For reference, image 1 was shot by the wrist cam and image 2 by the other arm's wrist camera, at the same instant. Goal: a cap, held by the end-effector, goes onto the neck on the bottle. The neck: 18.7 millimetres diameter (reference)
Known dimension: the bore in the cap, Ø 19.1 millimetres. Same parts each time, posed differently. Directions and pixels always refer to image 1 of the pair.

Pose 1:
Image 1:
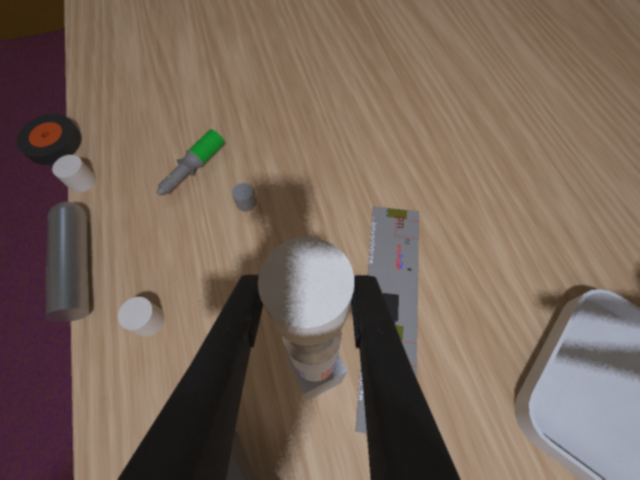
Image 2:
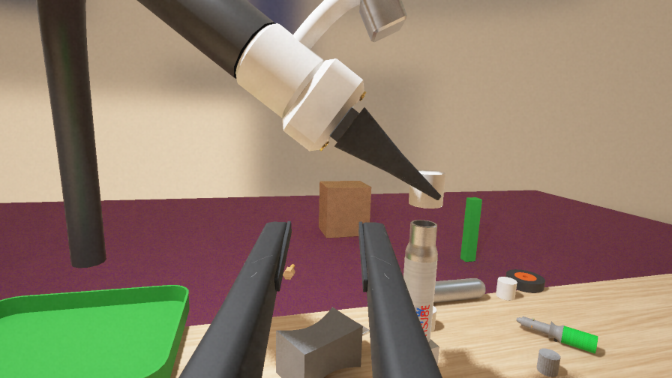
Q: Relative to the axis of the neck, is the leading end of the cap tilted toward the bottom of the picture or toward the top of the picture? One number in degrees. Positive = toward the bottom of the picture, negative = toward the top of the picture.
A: 0
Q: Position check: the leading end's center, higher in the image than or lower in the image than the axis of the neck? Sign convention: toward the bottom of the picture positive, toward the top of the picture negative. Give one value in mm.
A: 0
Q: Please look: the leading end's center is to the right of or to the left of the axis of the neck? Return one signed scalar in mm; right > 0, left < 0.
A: 0
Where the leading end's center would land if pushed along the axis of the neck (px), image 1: (310, 317)

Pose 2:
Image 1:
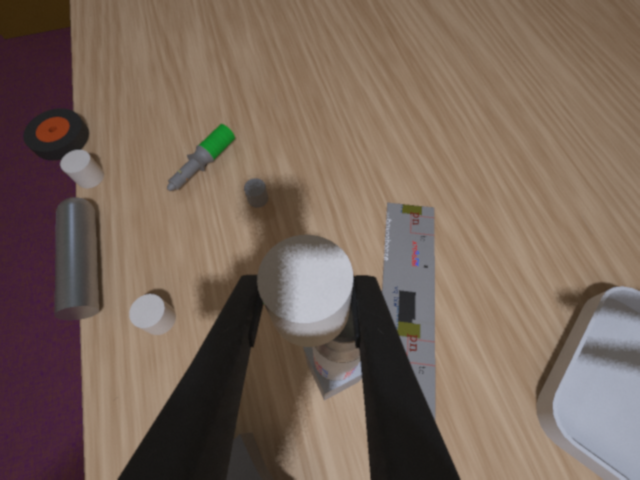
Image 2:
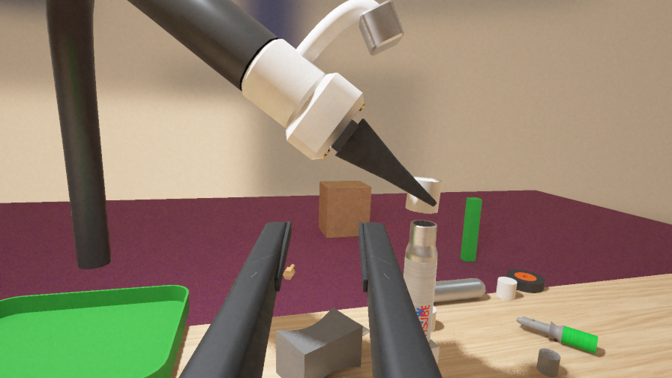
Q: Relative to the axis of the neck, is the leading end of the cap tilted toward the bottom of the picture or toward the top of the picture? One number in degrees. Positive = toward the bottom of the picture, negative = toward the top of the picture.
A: +3
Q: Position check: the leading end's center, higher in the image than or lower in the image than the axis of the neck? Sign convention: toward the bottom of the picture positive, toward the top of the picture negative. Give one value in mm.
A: 0
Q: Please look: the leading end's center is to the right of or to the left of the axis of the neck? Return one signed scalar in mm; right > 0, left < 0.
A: -11
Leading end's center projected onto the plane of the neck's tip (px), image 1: (310, 313)

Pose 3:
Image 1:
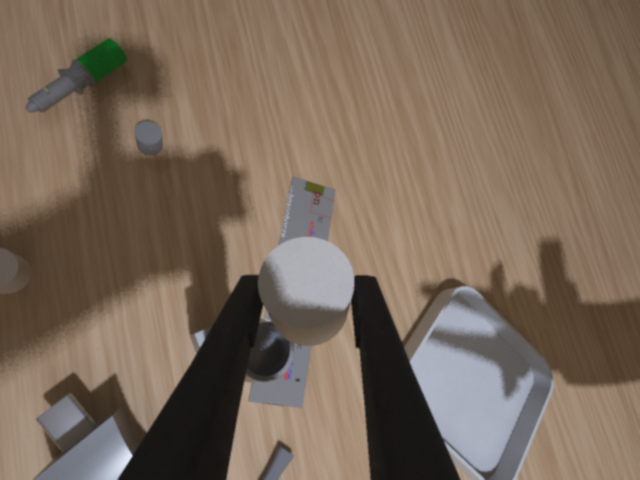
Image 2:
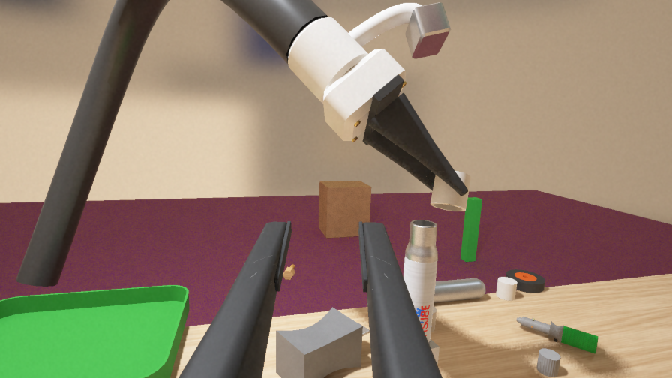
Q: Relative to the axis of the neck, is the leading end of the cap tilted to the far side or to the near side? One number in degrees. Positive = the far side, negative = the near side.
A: +20
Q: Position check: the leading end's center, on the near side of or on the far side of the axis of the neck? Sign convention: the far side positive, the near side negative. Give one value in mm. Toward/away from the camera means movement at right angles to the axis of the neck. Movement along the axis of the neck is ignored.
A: +10
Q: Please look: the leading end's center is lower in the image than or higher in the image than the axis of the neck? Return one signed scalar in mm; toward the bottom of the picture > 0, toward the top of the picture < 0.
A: -12
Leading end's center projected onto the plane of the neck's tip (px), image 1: (294, 309)

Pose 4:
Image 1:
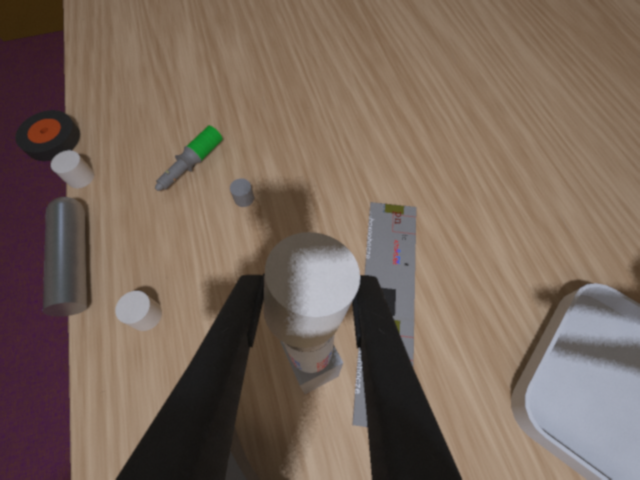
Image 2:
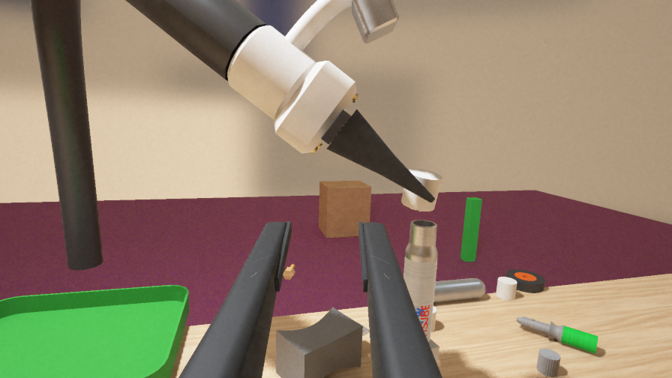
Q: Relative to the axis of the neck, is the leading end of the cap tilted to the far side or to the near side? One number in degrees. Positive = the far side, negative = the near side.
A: -6
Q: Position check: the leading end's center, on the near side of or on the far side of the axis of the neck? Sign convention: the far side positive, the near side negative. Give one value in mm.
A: -6
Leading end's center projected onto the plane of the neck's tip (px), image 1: (305, 320)

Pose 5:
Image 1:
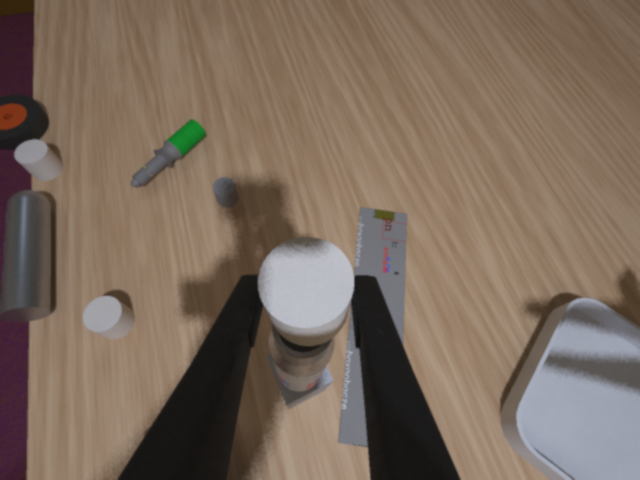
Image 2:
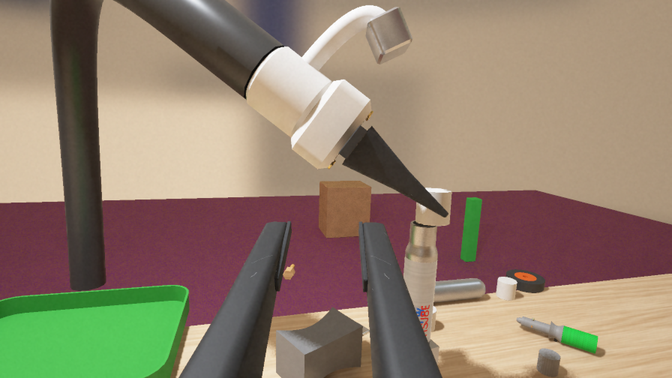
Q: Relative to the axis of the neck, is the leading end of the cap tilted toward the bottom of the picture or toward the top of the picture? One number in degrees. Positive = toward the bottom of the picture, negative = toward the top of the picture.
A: 0
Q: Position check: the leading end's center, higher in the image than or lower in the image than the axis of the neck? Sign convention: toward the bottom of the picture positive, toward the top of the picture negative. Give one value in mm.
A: -6
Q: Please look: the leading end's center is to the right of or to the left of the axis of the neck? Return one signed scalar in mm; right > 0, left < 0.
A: +2
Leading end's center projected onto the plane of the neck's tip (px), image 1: (308, 307)

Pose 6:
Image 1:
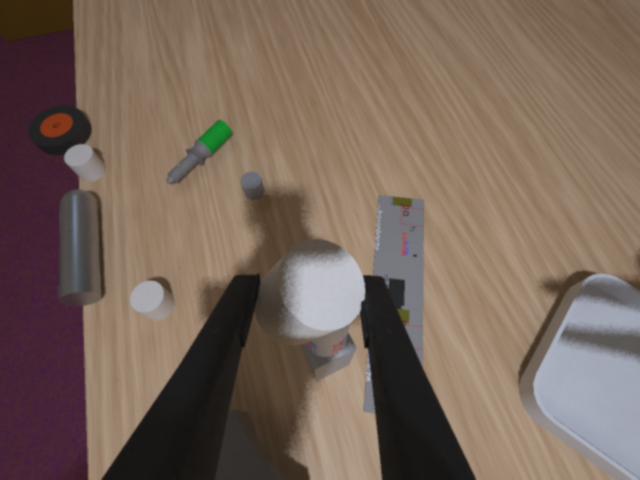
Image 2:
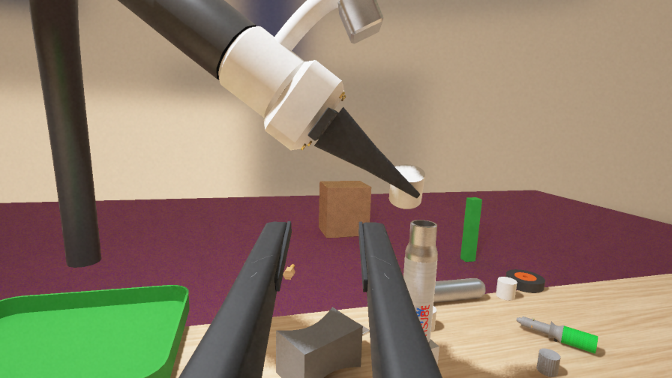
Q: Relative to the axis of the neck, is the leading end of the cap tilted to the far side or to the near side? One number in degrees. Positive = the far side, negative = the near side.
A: +4
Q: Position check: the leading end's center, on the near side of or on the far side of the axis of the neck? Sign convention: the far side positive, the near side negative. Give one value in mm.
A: -12
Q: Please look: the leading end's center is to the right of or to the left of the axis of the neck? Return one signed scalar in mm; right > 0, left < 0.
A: -12
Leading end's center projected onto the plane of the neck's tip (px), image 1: (294, 317)
